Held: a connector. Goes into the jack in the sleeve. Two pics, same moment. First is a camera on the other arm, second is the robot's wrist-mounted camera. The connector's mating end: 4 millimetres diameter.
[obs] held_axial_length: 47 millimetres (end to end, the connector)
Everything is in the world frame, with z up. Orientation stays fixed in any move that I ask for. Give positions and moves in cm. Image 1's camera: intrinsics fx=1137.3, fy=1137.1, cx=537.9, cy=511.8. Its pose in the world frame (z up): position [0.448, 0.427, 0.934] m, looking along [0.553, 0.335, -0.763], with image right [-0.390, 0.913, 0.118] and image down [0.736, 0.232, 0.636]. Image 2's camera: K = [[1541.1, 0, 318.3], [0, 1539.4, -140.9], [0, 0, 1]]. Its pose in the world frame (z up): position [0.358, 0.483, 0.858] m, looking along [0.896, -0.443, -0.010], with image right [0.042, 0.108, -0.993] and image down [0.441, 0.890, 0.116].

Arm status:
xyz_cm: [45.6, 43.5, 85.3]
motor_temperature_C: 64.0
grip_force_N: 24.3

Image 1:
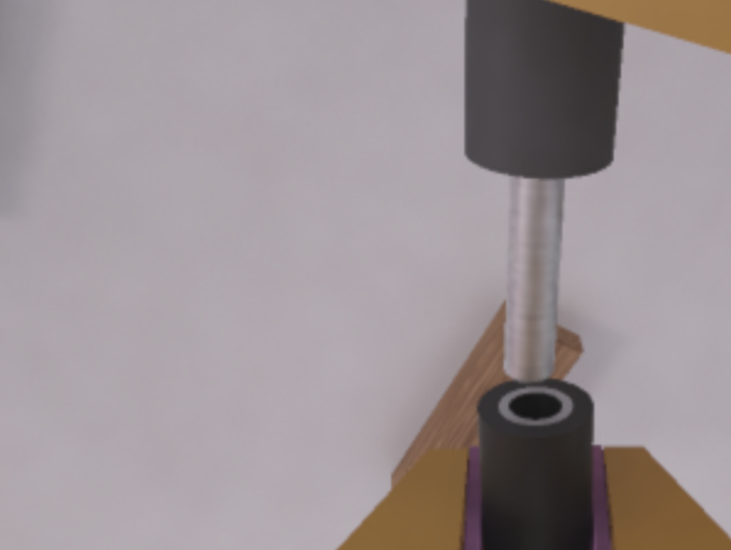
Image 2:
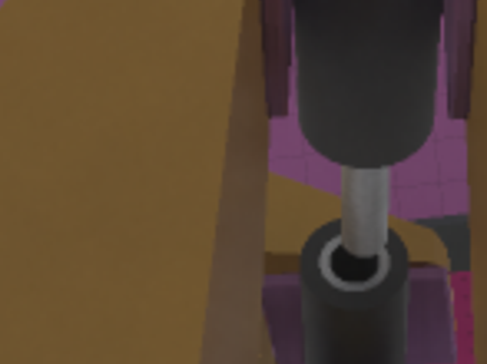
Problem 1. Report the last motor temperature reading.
64.0 C
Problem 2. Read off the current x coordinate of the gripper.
45.6
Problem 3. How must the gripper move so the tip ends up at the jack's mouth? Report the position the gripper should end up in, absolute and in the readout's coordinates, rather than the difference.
[45.8, 43.6, 85.4]
